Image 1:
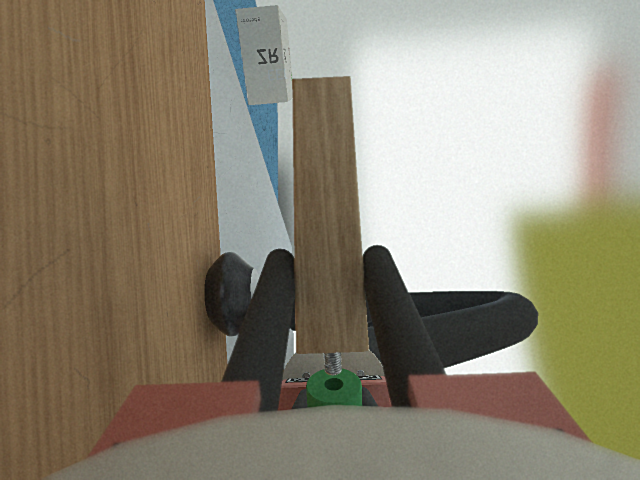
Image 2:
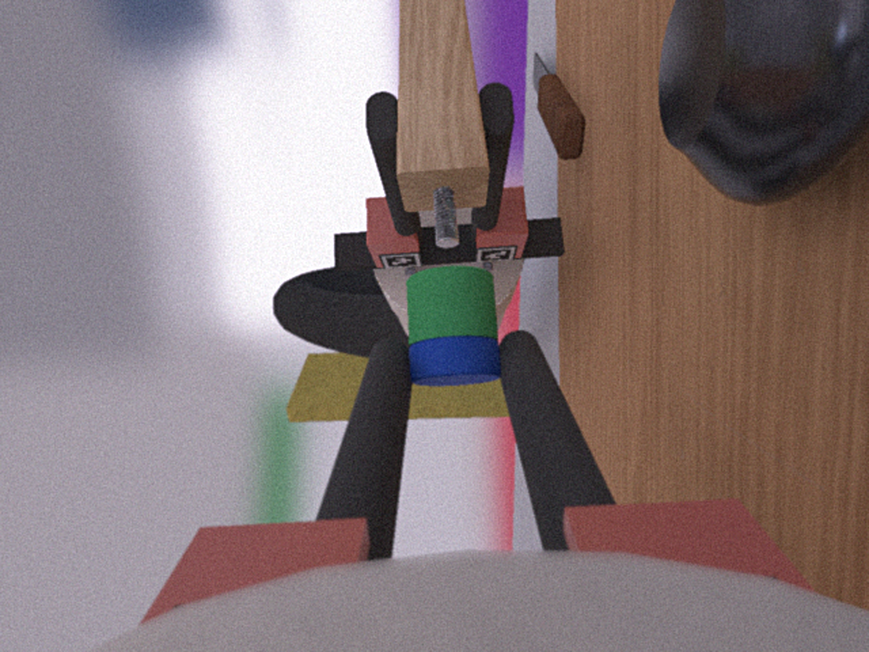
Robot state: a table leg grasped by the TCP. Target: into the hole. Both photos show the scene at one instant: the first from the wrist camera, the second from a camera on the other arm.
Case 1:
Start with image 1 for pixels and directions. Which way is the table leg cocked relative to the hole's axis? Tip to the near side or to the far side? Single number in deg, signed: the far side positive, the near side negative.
0

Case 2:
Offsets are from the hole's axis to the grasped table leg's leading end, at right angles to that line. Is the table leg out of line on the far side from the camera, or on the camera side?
On the camera side, 7.9 mm.

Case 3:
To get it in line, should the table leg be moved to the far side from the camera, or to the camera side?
To the far side from the camera, 7.9 mm.
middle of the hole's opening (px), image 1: x=333, y=384
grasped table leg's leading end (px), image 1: x=333, y=370
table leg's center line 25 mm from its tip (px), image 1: x=330, y=304
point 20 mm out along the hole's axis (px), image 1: x=331, y=336
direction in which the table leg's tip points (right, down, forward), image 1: [0.04, 0.95, 0.32]
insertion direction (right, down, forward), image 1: [0.04, 0.95, 0.32]
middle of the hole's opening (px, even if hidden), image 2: x=449, y=279
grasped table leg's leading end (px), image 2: x=447, y=243
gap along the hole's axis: 11.9 mm
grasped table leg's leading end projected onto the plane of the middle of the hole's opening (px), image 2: x=450, y=288
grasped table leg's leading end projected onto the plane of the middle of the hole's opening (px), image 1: x=334, y=398

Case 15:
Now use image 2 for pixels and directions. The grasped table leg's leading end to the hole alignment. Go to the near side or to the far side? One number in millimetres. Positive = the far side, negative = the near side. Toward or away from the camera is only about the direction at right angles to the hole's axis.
-7.9

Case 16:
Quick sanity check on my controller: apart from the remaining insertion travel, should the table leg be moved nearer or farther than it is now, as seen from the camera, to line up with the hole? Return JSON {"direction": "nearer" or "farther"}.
{"direction": "nearer"}
